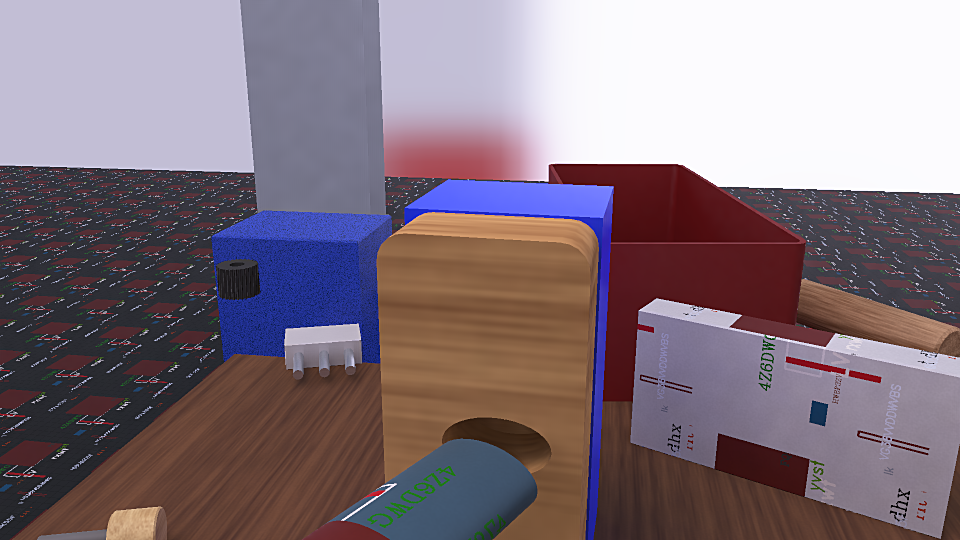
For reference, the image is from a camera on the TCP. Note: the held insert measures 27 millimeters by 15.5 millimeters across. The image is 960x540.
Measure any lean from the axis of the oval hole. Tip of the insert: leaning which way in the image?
Right
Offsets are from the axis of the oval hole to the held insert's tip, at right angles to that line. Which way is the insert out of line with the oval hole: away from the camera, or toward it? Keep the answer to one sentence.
It is out of line toward the camera.
